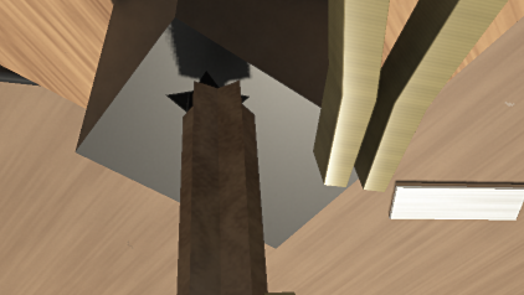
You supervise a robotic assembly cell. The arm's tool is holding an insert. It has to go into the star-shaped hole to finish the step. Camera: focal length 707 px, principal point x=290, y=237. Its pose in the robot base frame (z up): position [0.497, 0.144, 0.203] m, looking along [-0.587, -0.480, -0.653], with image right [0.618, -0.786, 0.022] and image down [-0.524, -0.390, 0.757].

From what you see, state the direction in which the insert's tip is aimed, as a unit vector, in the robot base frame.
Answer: [-0.05, 0.03, -1.00]
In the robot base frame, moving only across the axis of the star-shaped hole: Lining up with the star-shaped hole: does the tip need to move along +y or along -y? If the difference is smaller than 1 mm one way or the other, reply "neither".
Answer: -y
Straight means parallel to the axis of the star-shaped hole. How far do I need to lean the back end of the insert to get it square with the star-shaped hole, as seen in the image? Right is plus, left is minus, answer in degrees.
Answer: -3°
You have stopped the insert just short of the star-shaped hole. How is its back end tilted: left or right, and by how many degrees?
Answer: Right, 3°
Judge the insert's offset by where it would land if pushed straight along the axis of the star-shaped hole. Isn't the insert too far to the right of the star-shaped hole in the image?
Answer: Yes
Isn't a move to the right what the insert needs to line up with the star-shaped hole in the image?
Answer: No
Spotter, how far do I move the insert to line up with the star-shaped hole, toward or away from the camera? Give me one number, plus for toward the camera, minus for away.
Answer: -7 mm
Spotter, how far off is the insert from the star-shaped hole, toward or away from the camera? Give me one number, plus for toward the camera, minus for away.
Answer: +7 mm
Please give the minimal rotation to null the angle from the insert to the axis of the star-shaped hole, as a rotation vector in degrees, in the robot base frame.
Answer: [-2, -3, 0]
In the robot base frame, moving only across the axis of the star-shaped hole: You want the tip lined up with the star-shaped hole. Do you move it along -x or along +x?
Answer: -x
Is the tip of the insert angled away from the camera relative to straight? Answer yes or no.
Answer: yes
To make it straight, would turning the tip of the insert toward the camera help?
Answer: Yes
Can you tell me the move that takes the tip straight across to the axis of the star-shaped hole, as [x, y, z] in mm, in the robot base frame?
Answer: [-6.9, -1.6, 0.0]
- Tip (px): x=218, y=106
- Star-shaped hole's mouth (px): x=208, y=106
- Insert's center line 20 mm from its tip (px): x=219, y=171
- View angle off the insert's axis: 37 degrees
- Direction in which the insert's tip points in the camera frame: [-0.08, -0.74, 0.67]
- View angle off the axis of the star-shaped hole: 39 degrees
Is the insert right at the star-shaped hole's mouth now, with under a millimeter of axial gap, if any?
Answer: No
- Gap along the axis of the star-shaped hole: 0.8 cm
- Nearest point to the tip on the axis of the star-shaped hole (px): x=206, y=130
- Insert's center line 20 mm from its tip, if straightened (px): x=213, y=173
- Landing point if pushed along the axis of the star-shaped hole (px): x=220, y=82
